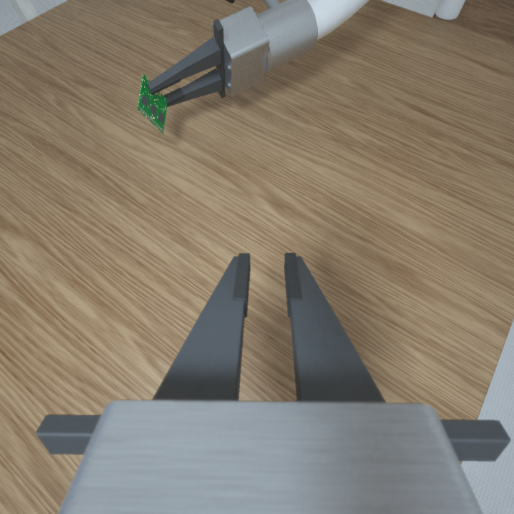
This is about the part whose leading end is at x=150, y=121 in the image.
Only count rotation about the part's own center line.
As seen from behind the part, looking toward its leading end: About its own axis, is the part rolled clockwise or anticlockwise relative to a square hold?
clockwise
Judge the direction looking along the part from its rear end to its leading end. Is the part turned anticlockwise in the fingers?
no
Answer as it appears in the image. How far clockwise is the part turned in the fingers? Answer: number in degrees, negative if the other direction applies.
-26
